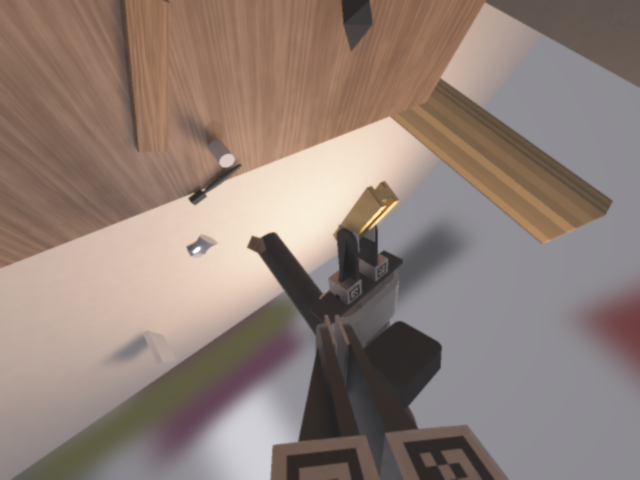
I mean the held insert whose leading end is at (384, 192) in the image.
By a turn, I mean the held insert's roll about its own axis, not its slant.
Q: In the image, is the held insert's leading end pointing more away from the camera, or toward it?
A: toward
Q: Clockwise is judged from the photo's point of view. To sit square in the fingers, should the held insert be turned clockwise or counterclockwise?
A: counterclockwise
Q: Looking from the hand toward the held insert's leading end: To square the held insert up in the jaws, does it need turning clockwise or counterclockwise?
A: clockwise
